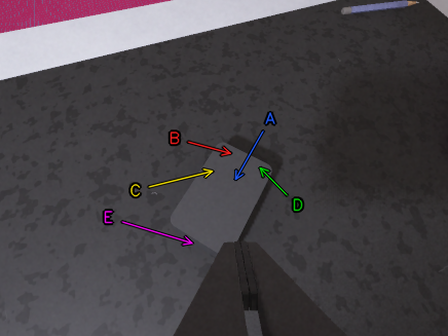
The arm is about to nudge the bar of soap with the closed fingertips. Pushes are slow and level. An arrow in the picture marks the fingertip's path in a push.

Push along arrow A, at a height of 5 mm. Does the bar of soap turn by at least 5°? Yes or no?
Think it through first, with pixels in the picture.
The push goes from (263, 131) to (235, 179).
In the picture, it goes mostly down.
The center of mass is at (223, 198).
The push's line passes through the center of mass.
Pushing down, through the center of mass, slides it with almost no turn.
Answer: No
